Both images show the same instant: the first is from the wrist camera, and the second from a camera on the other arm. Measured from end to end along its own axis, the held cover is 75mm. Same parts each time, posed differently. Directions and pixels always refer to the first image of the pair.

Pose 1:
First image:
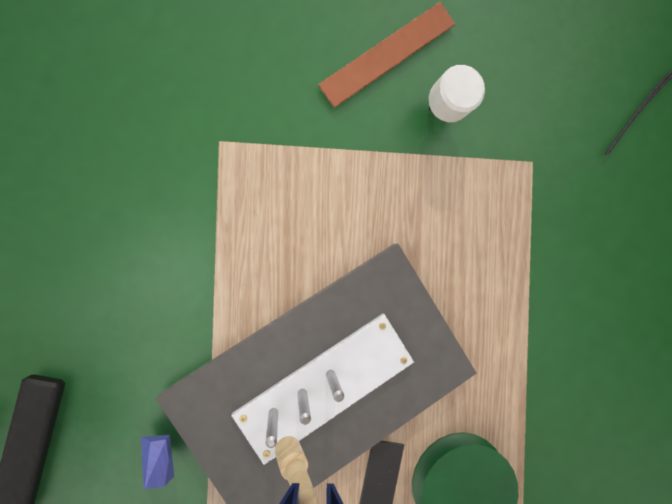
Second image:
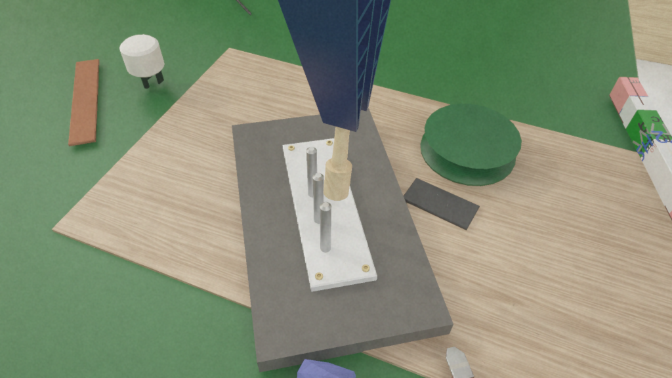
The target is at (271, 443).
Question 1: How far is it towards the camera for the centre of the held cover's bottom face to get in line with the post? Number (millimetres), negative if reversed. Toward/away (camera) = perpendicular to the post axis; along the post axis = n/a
2

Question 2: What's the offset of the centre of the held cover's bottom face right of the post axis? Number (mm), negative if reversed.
9
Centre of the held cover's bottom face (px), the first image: (287, 448)
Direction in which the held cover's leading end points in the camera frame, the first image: [-0.30, 0.00, 0.95]

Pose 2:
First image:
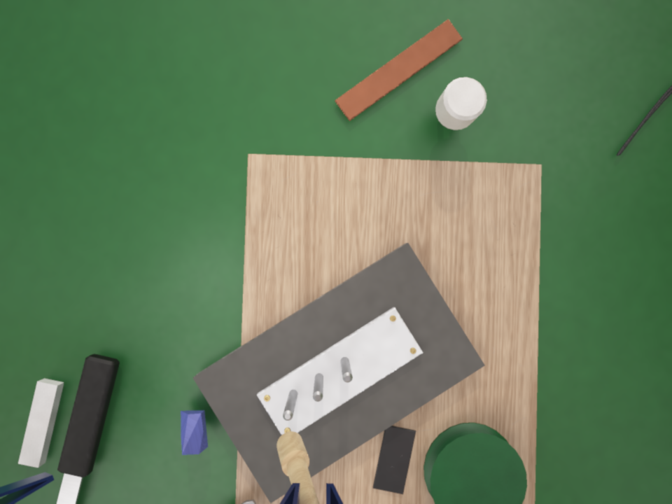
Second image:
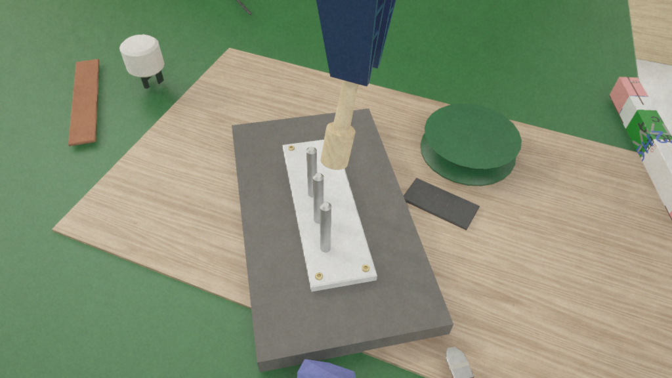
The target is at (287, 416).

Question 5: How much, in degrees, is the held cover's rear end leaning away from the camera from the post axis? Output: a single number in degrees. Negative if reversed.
1.0

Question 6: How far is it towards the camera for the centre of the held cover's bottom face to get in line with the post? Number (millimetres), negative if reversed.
2

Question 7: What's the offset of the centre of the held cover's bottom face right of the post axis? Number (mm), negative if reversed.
5
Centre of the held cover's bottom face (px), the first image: (289, 443)
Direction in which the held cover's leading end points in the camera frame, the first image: [-0.28, -0.06, 0.96]

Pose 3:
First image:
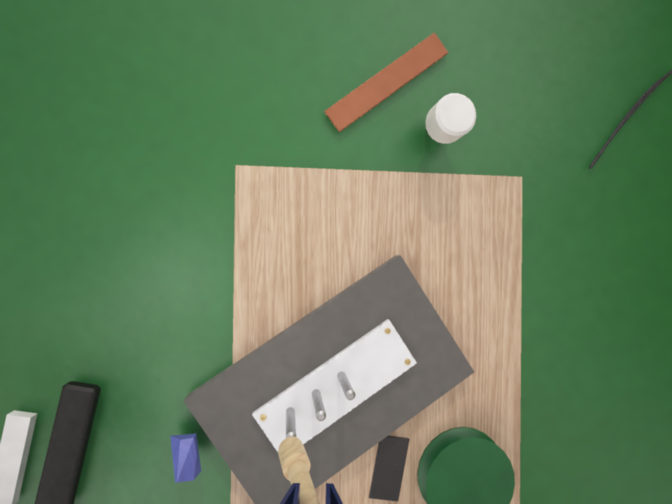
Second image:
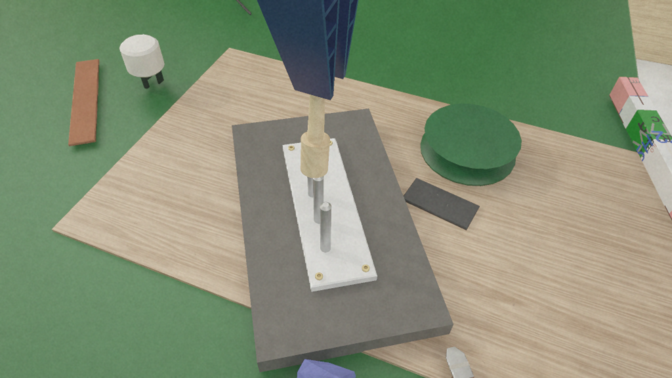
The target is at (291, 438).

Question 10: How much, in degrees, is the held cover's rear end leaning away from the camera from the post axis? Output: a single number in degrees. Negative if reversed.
0.0

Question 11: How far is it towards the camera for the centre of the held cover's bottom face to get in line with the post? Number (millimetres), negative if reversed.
-6

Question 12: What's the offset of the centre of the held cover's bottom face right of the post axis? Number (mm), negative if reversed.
0
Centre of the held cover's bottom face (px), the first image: (290, 449)
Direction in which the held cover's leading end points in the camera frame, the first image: [-0.27, 0.01, 0.96]
